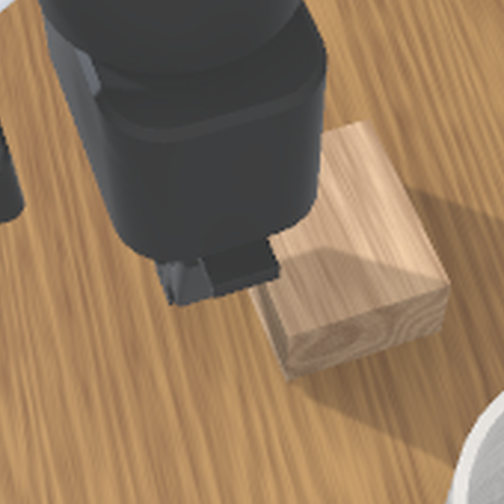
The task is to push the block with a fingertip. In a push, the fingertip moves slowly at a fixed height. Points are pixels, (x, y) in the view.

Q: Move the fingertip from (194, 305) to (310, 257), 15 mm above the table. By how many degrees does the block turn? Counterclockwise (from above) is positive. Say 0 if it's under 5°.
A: 0
